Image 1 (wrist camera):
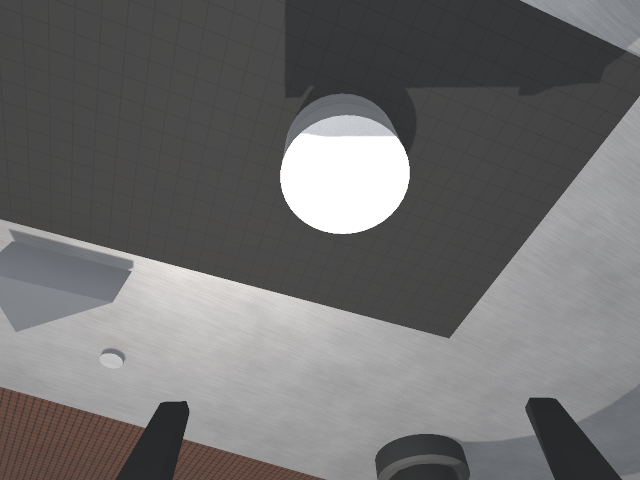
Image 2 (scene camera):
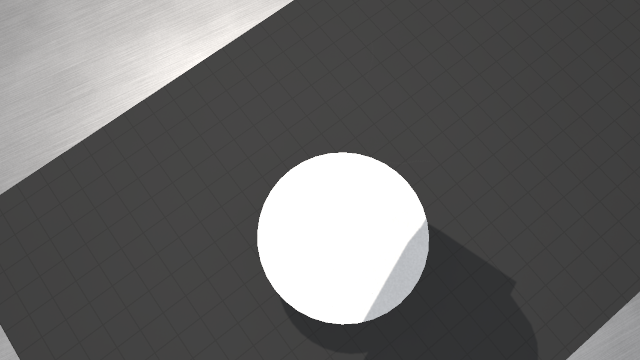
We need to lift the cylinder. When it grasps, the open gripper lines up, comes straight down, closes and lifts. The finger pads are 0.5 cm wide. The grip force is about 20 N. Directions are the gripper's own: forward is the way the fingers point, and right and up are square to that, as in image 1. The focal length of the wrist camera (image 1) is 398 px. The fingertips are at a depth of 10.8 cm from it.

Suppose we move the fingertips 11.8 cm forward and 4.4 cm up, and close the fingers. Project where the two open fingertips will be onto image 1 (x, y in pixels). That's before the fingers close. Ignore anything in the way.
[238, 113] and [440, 112]

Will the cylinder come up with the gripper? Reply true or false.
false
